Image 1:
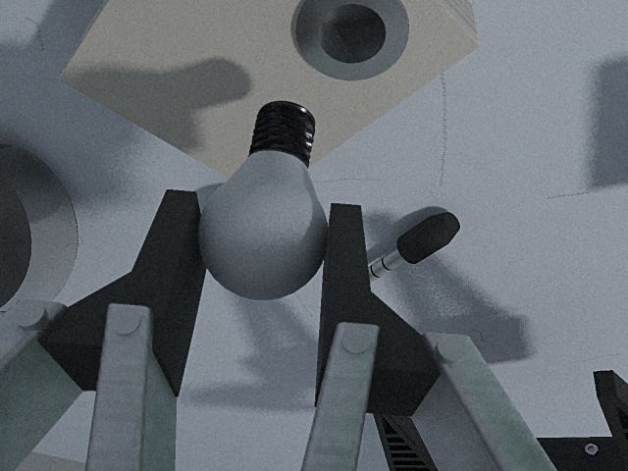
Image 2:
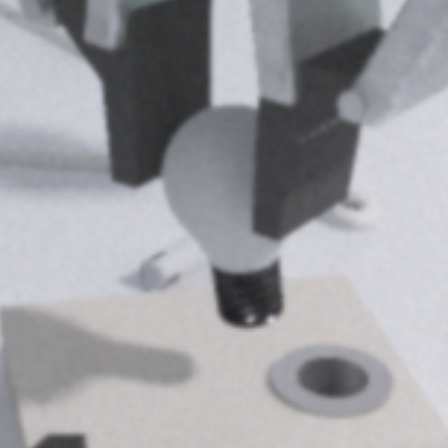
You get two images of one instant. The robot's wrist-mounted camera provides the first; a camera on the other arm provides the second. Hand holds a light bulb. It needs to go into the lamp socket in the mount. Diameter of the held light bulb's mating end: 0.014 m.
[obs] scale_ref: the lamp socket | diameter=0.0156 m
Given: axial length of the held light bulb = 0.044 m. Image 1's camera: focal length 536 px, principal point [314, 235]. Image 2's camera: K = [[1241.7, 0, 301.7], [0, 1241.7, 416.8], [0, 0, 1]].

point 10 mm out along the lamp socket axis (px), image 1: [350, 62]
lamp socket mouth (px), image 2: [332, 377]

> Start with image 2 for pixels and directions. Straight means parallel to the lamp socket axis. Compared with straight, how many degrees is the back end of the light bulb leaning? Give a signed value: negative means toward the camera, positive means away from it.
-5°
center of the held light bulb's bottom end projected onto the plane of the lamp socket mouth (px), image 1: [293, 72]

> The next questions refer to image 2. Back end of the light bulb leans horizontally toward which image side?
Left

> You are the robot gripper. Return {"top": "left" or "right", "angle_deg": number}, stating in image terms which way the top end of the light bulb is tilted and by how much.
{"top": "left", "angle_deg": 8}
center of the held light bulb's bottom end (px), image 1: [287, 119]
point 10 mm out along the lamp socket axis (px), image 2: [336, 336]

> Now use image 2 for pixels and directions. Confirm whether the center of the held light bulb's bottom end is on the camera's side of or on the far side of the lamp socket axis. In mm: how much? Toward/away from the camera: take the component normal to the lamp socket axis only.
camera's side, 3.0 mm

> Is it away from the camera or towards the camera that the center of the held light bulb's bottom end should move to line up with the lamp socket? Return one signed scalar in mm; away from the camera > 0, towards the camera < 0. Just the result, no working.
3.0
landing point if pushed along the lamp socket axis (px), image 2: [248, 379]
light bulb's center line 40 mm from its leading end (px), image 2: [228, 130]
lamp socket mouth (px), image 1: [352, 35]
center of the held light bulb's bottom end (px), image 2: [251, 310]
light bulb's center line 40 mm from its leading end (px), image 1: [255, 278]
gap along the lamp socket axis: 16.8 mm

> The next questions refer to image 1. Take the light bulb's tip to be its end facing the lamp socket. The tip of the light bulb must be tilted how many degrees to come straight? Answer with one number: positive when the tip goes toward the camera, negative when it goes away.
-9°

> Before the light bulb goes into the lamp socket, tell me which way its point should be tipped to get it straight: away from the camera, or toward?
Away
